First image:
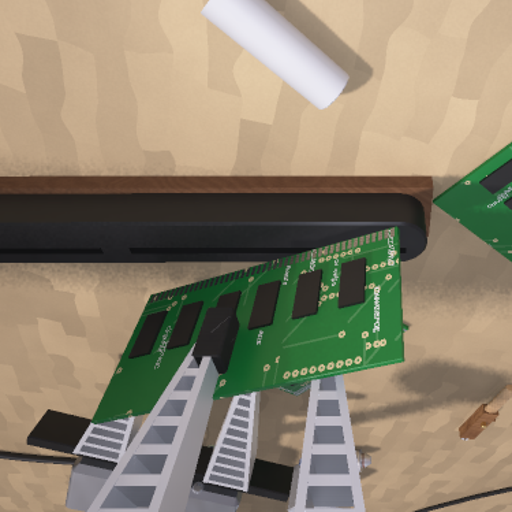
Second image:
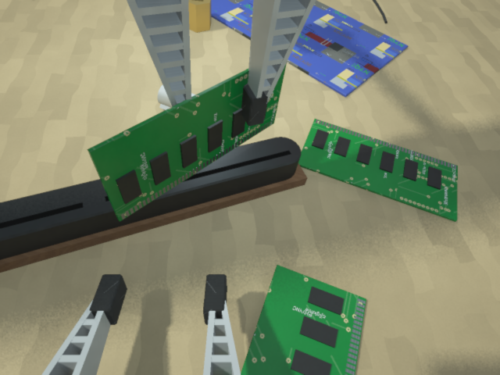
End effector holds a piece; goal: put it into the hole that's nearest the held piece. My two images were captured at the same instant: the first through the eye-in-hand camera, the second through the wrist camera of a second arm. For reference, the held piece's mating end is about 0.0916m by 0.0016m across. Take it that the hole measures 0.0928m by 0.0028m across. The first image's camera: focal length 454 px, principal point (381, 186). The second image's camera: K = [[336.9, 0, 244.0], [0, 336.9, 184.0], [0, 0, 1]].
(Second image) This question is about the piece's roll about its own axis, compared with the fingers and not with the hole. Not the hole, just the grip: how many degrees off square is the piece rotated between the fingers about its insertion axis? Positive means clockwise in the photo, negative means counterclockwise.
-22°
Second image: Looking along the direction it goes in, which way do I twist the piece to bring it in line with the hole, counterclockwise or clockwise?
Twist it 22° clockwise.
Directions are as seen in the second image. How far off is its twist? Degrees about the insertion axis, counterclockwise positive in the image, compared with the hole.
+22
